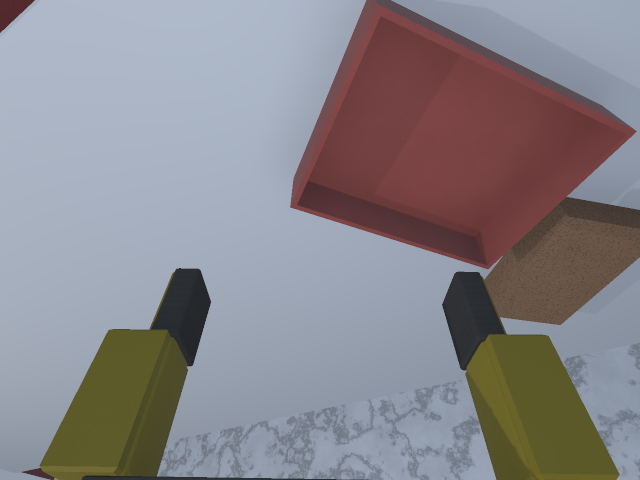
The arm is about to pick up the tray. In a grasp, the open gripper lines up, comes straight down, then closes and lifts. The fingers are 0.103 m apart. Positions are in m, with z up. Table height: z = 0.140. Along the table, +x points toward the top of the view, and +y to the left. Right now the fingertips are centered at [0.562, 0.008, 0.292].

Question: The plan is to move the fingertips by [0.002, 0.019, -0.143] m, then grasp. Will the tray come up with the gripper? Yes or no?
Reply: Yes

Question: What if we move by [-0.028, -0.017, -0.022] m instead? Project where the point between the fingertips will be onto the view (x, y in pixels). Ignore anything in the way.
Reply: [357, 289]

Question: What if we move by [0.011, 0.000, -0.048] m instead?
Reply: [326, 199]

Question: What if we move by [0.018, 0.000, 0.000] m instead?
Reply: [327, 258]

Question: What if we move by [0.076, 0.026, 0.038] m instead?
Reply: [205, 195]
